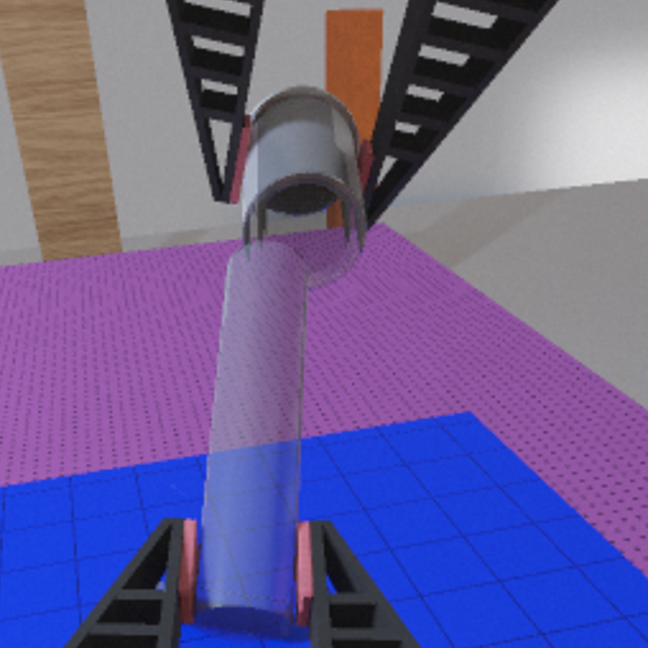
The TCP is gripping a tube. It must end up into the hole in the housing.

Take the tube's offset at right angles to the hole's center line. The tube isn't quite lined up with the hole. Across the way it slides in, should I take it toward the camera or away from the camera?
toward
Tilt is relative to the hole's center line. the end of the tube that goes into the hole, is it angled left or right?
right
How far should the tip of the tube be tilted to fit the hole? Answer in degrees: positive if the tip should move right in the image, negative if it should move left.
-4°
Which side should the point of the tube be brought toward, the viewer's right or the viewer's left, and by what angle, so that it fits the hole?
The viewer's left, 4°
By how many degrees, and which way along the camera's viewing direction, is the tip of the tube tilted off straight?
15° toward the camera
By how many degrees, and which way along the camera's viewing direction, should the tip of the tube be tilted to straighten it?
15° away from the camera
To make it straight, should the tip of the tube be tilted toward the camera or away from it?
The tip should be tilted 15° away from the camera.
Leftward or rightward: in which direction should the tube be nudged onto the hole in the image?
Rightward
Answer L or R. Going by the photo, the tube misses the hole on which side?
L
